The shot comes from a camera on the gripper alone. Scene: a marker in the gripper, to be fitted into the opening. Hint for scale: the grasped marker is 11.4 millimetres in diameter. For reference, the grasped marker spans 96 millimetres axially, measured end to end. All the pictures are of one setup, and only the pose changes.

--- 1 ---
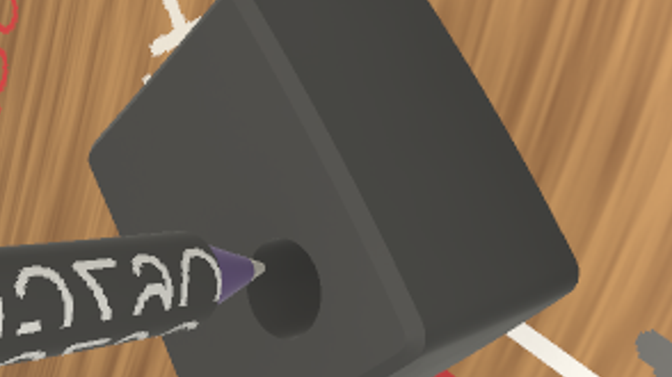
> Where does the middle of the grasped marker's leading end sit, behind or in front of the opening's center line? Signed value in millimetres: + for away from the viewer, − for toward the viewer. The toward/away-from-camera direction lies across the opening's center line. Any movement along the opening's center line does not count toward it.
+2.6
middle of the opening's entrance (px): [282, 288]

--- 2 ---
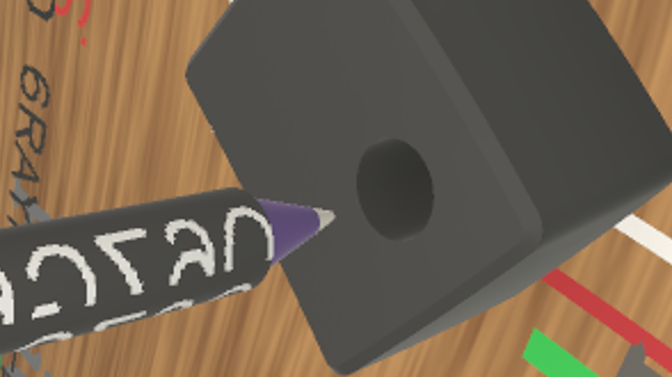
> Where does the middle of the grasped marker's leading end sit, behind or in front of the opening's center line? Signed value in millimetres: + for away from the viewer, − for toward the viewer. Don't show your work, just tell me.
+2.7
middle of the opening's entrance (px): [394, 189]
